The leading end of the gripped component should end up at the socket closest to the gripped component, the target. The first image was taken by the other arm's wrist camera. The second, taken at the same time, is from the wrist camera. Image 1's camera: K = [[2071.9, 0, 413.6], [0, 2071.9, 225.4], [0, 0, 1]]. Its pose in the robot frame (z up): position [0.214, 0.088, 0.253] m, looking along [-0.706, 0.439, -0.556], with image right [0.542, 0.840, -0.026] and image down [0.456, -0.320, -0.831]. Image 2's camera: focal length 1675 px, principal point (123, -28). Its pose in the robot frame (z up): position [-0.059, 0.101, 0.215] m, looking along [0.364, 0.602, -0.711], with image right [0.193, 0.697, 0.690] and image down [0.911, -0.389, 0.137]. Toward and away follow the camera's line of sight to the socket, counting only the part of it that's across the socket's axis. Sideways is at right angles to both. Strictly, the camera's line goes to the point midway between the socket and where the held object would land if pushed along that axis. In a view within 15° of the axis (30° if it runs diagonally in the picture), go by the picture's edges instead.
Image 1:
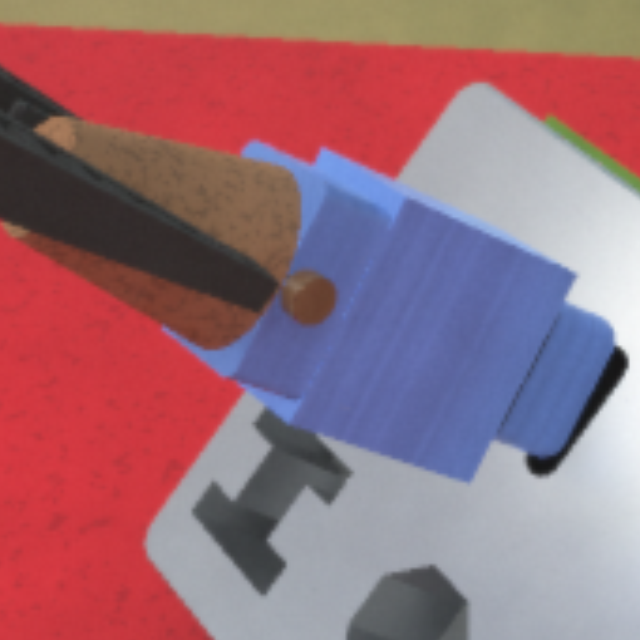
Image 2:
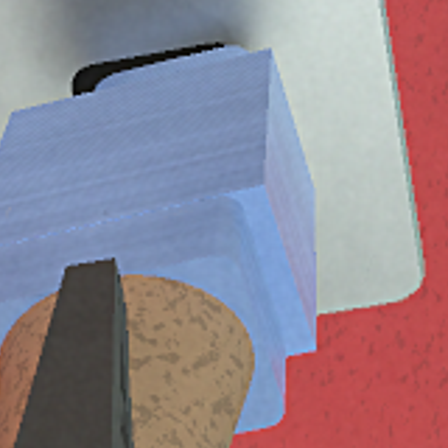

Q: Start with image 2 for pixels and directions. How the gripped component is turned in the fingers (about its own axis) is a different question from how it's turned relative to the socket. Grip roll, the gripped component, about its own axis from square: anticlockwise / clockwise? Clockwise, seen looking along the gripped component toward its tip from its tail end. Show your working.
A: Across its tip, its midline runs from (100, 99) to (253, 62)
Square in the fingers, that would run from (98, 91) to (255, 70)
So it's rolled about 7° anticlockwise
Answer: Anticlockwise

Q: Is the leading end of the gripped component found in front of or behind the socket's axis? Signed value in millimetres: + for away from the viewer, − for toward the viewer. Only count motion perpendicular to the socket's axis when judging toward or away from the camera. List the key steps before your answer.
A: Image 2: tip at (176, 80), socket at (156, 76)
Image 1: tip at (575, 388), socket at (576, 410)
Let g be the gap along the axis, d the offset away from image 2's camera, and s the offset to the right in image 2
s ≈ 2.5 mm
In image 2 it looks 0.6 mm out along the axis: 0.43 g + 0.9 d - 0.01 s = 0.6
In image 1 it looks 1.6 mm out along the axis: 0.63 g - 0.74 d - 0.23 s = 1.6
Solving: g = 2.7 mm, d = -0.6 mm
Answer: -0.6

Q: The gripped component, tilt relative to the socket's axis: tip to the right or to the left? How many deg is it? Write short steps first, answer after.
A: Tip at (176, 80)
50 mm back along its center line: (138, 289)
If it were straight, that would be at (191, 299)
The difference has a component of 52.1 px to the left
At about 10.14 px/mm, that's 52.1 / 10.14 = 5.1 mm
Its tail end leans asin(5.1 / 50) = 6° that way, so its tip points to the right
Answer: Right, 6°

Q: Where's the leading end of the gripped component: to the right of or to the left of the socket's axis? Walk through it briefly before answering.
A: Tip at (176, 80), socket at (156, 76)
Gap along the axis ≈ 2.8 mm
Pushed straight in, it lands at (175, 71)
Its miss has a component of 19.9 px to the right
Scale that way ≈ 7.82 px/mm
Offset = 19.9 / 7.82 = 2.5 mm
Answer: Right

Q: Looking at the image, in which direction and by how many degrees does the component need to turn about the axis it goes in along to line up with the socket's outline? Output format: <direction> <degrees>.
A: clockwise 6

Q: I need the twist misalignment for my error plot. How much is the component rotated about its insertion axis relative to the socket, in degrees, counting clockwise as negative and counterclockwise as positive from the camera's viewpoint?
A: 6°

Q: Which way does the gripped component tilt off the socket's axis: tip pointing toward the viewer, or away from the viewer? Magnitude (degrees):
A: Away, 2°
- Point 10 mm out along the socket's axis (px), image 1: (536, 388)
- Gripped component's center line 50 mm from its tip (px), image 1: (321, 288)
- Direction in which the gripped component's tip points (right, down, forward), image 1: [0.68, 0.30, 0.66]
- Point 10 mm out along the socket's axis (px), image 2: (157, 111)
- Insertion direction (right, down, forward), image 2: [0.00, -0.37, 0.93]
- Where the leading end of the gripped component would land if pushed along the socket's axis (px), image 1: (586, 395)
